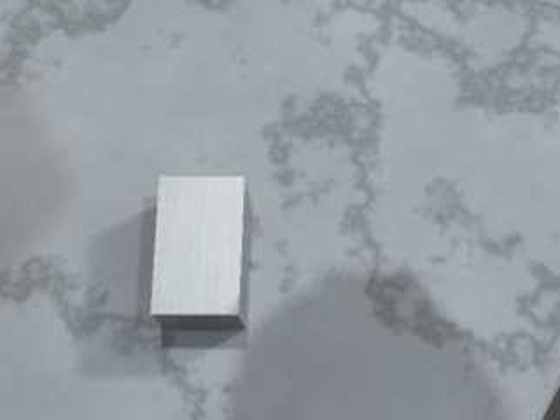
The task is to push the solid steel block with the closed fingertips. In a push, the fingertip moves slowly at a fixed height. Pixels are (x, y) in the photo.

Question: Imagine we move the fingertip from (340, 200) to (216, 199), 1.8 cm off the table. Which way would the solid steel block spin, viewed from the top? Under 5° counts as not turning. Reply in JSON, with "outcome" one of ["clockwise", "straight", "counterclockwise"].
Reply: {"outcome": "counterclockwise"}
